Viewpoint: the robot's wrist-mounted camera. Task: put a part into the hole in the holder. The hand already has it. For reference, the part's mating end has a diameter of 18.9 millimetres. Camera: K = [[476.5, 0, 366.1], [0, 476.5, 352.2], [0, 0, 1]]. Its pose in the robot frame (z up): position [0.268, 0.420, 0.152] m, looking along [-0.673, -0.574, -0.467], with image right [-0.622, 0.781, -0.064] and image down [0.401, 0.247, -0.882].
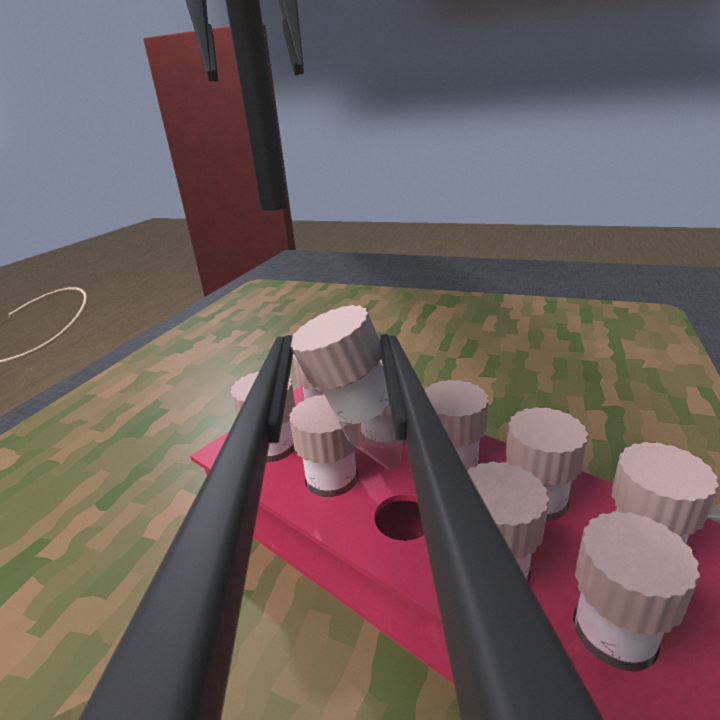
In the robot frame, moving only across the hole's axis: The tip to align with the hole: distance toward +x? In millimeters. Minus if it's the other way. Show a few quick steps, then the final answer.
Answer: Move to the right ≈ 2.7 mm, along [-0.60, 0.80, 0.00]
Move further from the camera ≈ -3.9 mm, along [-0.80, -0.60, 0.00]
x: 2.7 × -0.6 + -3.9 × -0.8 = 1.5 mm
=> 1.5
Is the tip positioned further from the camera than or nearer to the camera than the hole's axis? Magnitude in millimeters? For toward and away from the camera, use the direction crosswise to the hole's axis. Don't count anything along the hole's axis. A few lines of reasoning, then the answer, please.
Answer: Tip at x=393, y=464, hole at x=403, y=516
Gap along the axis ≈ 19.5 mm
Pushed straight in, it lands at x=395, y=508
Its miss has a component of 8.6 px further from the camera
Scale that way ≈ 2.23 px/mm
Offset = 8.6 / 2.23 = 3.9 mm
=> 3.9 mm further
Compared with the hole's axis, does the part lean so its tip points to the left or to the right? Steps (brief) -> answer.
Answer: Tip at x=393, y=464
50 mm back along its center line: x=333, y=337
If it were straight, that would be at x=386, y=326
The difference has a component of 54.2 px to the left
At about 3.56 px/mm, that's 54.2 / 3.56 = 15.2 mm
Its tail end leans asin(15.2 / 50) = 18° that way, so its tip points to the right
=> Right
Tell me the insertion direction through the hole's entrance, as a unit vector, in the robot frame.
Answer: [0.00, 0.00, -1.00]
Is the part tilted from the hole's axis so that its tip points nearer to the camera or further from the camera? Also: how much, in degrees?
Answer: 1 degree further
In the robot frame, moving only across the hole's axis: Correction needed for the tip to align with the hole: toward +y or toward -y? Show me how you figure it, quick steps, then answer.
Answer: Move to the right ≈ 2.7 mm, along [-0.60, 0.80, 0.00]
Move further from the camera ≈ -3.9 mm, along [-0.80, -0.60, 0.00]
y: 2.7 × 0.8 + -3.9 × -0.6 = 4.5 mm
=> +y
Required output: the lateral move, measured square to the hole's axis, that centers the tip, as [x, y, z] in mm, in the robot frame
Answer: [1.5, 4.5, 0.0]
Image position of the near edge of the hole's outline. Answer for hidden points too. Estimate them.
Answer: x=405, y=540
